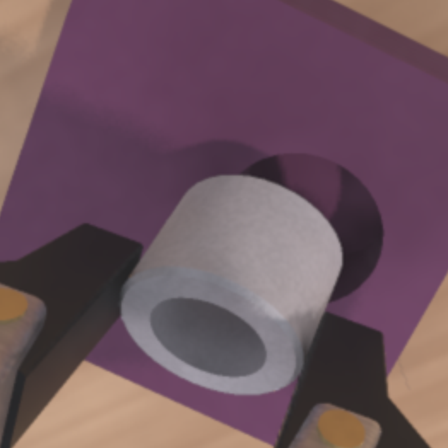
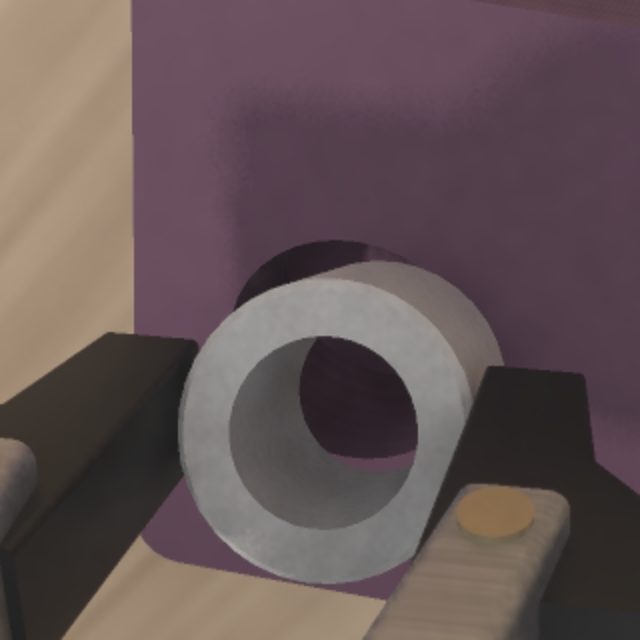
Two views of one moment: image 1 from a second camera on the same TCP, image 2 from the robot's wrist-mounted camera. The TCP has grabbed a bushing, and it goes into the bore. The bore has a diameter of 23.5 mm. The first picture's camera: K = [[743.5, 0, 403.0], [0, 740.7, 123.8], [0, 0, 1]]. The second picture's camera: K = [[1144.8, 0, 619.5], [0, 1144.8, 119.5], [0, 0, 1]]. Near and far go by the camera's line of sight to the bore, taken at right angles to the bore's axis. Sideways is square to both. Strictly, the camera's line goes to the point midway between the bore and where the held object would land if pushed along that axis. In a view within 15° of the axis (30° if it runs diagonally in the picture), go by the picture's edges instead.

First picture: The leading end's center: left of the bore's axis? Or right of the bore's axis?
left
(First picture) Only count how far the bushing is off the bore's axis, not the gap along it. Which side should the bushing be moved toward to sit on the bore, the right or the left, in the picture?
right
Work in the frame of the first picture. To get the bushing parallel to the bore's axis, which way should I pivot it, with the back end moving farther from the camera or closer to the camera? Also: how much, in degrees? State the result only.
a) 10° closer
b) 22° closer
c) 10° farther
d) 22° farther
b
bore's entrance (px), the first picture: x=300, y=231
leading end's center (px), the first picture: x=259, y=240
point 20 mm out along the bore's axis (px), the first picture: x=262, y=306
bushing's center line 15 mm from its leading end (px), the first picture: x=211, y=332
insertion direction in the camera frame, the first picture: [0.08, -0.29, 0.95]
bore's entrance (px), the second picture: x=351, y=353
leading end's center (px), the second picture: x=378, y=390
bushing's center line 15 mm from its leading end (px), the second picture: x=327, y=429
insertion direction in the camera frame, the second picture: [0.09, -0.34, 0.94]
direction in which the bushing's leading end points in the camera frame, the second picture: [0.05, 0.04, 1.00]
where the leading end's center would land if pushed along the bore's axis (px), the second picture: x=397, y=355
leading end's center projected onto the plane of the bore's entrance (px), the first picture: x=270, y=222
